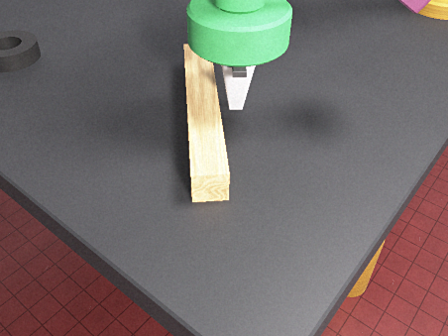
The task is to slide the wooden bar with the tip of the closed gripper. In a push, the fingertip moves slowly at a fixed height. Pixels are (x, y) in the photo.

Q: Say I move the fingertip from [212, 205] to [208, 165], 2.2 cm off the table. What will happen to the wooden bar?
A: It slides along with almost no turn.
